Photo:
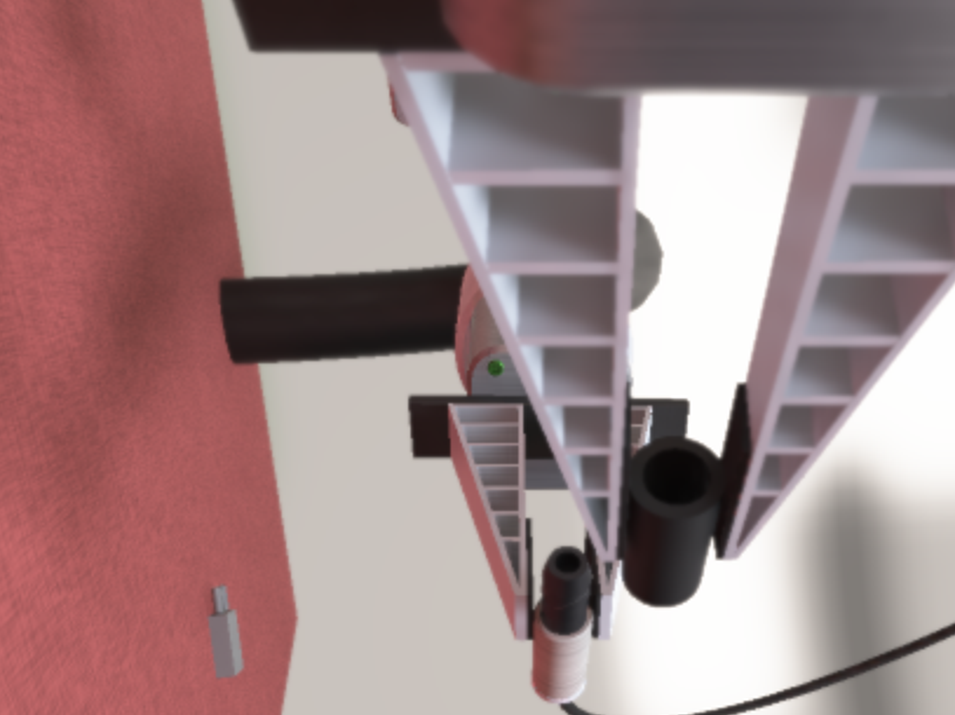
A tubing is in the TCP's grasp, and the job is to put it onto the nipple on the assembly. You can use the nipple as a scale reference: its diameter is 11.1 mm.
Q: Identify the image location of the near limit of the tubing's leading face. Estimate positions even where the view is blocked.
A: [656, 608]

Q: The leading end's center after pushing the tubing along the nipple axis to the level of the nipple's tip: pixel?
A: [655, 597]

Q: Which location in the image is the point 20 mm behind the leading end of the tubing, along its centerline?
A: [669, 520]

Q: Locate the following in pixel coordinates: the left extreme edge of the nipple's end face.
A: [547, 559]

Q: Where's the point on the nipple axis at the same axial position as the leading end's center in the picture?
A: [569, 536]

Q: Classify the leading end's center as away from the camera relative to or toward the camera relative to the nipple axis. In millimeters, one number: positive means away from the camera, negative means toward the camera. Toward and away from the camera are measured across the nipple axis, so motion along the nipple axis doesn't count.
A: -5

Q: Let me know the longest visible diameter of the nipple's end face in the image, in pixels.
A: 40

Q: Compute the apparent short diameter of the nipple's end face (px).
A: 34

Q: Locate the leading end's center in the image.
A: [661, 572]

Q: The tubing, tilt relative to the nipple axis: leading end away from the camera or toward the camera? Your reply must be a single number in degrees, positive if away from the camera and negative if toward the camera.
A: 5

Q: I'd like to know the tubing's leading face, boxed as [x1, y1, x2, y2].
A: [620, 537, 702, 609]

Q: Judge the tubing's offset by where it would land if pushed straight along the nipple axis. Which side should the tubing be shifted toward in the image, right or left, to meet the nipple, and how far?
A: Left, 20 mm

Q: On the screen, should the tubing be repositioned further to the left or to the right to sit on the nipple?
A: It should be repositioned further to the left.

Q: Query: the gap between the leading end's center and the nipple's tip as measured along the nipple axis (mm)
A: 10

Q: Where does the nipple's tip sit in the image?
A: [567, 562]
